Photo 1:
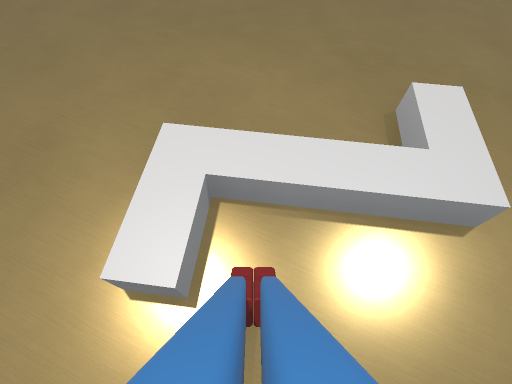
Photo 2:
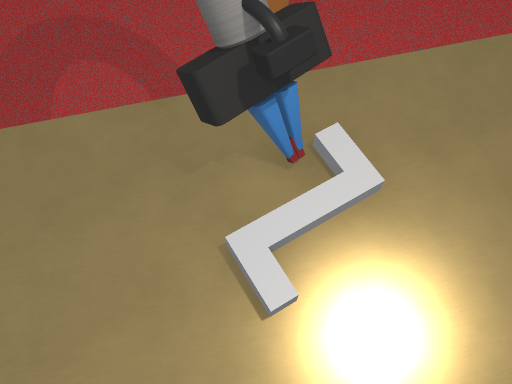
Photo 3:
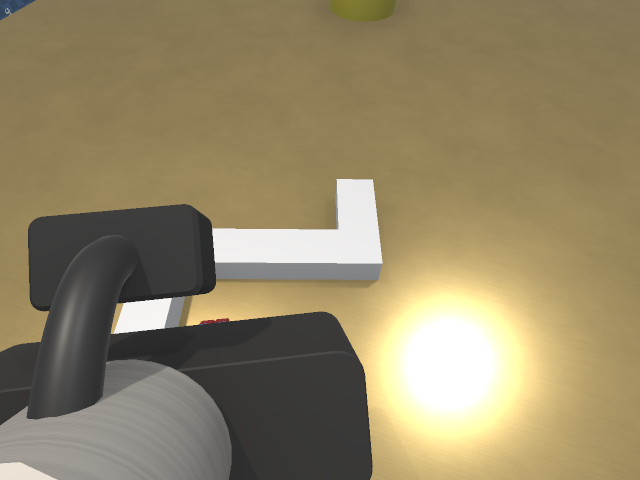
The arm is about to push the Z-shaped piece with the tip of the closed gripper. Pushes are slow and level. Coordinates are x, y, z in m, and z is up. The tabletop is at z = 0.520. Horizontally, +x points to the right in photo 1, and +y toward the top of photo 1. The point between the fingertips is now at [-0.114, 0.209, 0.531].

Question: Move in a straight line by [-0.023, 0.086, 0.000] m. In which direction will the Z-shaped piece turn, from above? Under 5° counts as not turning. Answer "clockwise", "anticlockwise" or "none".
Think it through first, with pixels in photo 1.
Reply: The push goes from [253, 278] to [214, 129].
In photo 1, it goes mostly up.
The center of mass is at [316, 173].
The push's line passes left of the center of mass.
Pushing up, left of the center of mass, turns it clockwise.
Answer: clockwise
